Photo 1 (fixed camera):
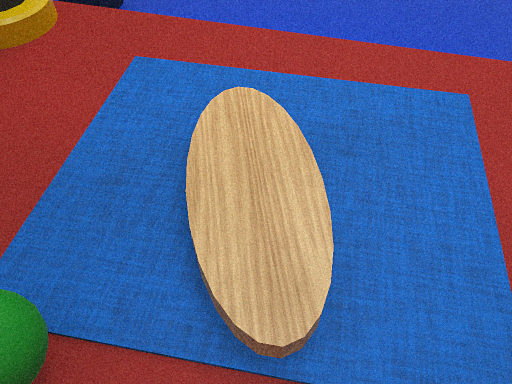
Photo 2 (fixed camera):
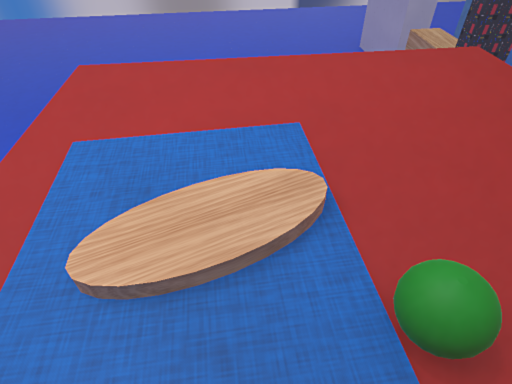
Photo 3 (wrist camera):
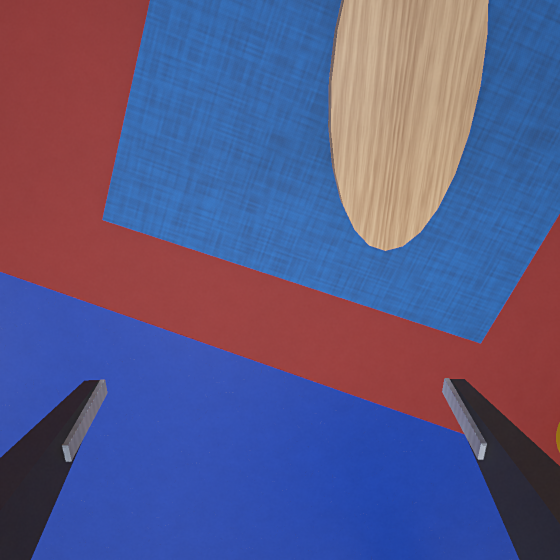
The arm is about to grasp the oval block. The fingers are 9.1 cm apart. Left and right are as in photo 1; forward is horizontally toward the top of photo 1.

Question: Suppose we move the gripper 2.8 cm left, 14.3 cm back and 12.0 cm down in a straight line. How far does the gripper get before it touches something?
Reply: All the way
